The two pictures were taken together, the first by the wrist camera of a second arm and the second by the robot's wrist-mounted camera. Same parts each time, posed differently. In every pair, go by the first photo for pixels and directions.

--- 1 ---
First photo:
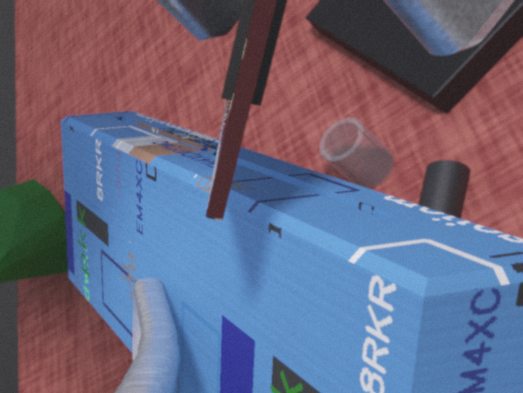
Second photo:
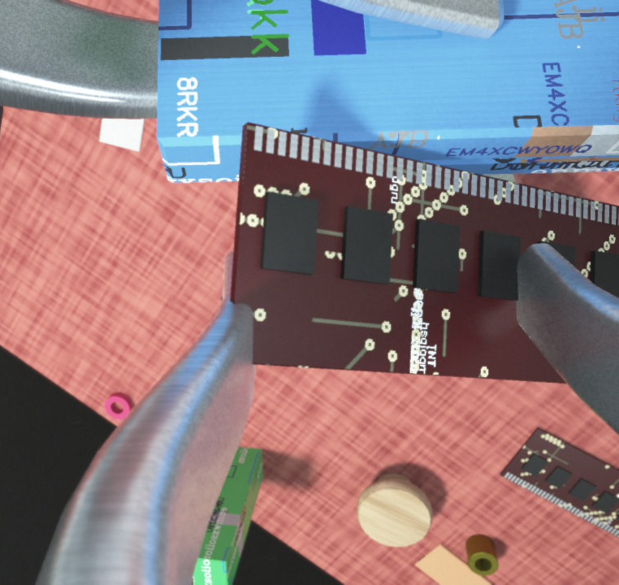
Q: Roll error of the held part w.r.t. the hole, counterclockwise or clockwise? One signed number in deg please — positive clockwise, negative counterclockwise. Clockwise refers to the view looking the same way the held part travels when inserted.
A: +27

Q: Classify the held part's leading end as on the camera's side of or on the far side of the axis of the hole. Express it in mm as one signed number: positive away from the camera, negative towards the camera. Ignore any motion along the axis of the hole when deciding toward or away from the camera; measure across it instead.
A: -7.9

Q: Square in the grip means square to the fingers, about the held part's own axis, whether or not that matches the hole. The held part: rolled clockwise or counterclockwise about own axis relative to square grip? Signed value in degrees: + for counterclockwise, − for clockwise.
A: -26
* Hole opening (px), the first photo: x=208, y=150

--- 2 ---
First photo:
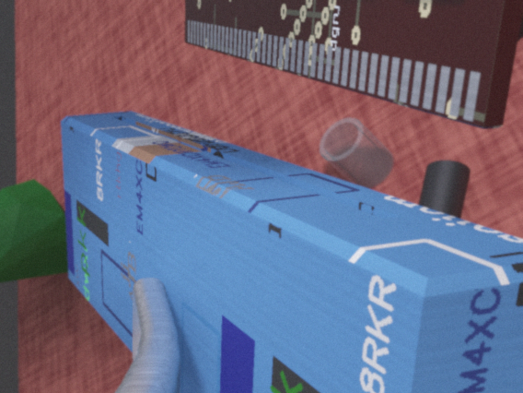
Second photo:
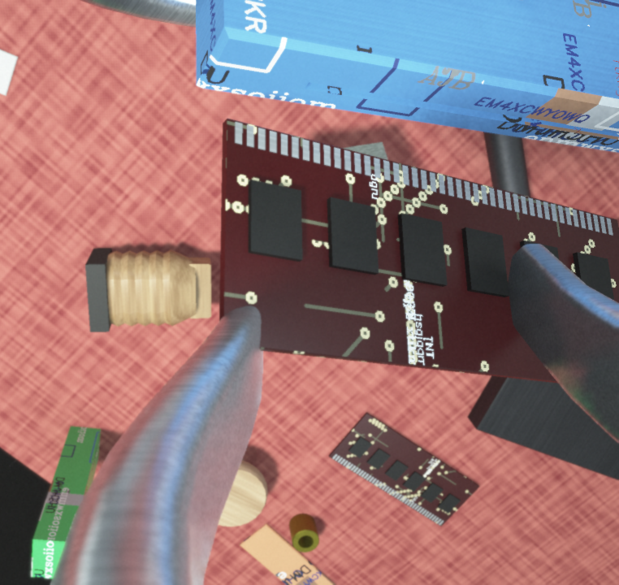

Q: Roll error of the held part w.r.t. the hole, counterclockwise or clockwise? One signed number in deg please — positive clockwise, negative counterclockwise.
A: +8

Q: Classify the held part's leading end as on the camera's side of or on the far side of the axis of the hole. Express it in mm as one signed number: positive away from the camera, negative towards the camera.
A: -14.1

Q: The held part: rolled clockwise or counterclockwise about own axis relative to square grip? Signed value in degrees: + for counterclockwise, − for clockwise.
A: -27
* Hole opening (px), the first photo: x=208, y=150
